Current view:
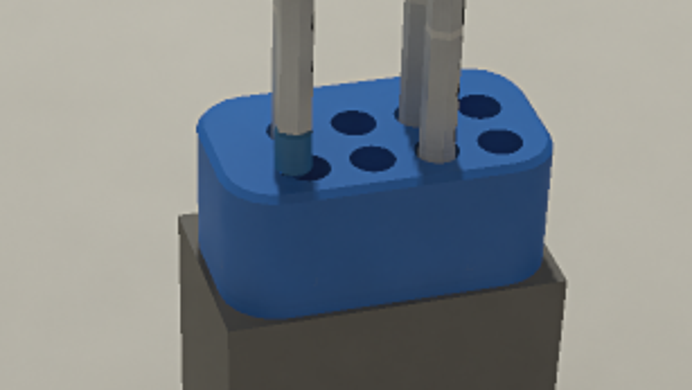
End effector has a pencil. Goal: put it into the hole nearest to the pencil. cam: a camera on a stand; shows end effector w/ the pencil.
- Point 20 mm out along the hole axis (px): [309, 86]
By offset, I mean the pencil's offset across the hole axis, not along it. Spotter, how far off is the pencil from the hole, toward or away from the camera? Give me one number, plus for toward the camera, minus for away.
+2 mm
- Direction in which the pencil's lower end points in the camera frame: [-0.05, 0.79, 0.62]
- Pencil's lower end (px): [292, 170]
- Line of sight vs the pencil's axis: 61.3 deg
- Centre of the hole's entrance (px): [307, 167]
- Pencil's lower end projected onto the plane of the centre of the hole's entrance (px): [292, 171]
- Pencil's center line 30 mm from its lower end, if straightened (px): [294, 46]
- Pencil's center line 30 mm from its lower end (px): [295, 40]
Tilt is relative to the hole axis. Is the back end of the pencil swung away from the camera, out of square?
Yes
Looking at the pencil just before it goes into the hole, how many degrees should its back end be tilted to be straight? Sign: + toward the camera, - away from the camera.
+4.8°
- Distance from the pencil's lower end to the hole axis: 4 mm
